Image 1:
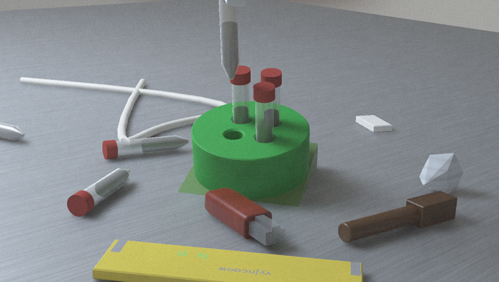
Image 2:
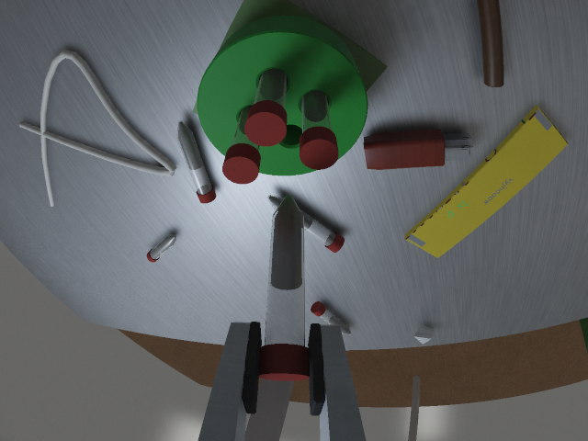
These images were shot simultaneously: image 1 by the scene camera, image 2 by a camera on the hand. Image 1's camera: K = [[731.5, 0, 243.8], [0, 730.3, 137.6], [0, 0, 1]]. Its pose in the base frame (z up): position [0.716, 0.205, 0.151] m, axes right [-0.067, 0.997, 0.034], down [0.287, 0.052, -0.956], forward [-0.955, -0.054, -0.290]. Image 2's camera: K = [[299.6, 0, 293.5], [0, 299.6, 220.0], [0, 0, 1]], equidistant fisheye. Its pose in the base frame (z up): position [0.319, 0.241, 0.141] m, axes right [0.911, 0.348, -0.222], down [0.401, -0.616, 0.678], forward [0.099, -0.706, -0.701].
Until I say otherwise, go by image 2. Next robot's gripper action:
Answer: It's lined up and straight, so slide it straight in.
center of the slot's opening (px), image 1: (233, 134)
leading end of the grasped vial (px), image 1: (231, 78)
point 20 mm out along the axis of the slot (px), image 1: (232, 103)
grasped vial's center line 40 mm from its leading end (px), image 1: (228, 9)
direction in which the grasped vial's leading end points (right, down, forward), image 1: [0.02, 0.86, 0.51]
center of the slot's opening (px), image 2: (291, 136)
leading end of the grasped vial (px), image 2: (288, 197)
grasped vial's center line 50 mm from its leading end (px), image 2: (284, 348)
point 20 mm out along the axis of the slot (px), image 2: (290, 167)
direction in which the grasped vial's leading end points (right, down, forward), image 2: [0.01, -0.78, 0.63]
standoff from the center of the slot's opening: 35.0 mm
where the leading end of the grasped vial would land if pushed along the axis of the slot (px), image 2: (290, 136)
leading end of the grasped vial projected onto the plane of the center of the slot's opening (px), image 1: (233, 134)
